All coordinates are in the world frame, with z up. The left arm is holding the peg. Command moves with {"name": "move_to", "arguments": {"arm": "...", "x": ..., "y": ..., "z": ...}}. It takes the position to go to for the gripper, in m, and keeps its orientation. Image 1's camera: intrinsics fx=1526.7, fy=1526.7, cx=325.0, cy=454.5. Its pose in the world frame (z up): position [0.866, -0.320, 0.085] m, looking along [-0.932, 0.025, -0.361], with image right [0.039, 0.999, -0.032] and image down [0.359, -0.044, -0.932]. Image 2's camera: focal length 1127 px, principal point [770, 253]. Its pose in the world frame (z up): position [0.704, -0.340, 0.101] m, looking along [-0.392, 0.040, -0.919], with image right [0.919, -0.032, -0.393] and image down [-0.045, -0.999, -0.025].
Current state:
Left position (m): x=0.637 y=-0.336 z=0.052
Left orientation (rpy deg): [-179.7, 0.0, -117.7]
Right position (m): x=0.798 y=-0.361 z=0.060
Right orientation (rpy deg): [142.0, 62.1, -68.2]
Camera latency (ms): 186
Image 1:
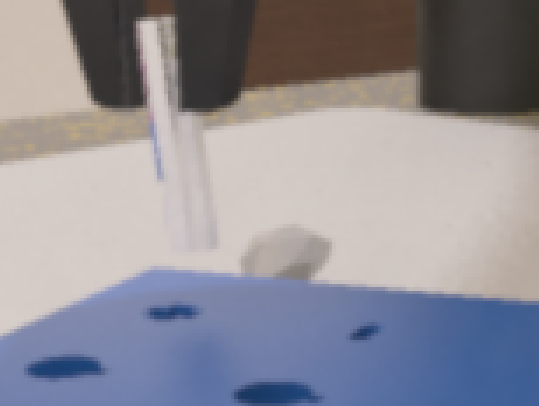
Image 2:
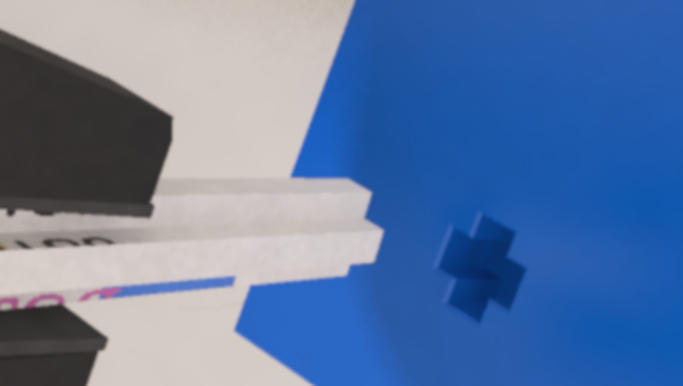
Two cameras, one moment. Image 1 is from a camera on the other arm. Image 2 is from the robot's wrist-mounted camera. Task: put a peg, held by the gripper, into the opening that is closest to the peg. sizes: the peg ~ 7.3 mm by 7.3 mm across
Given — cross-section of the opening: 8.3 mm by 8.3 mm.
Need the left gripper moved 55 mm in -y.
{"name": "move_to", "arguments": {"arm": "left", "x": 0.637, "y": -0.391, "z": 0.052}}
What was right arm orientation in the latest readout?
[142.0, 62.1, -68.2]
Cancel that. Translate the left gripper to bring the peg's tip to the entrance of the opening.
{"name": "move_to", "arguments": {"arm": "left", "x": 0.644, "y": -0.339, "z": 0.044}}
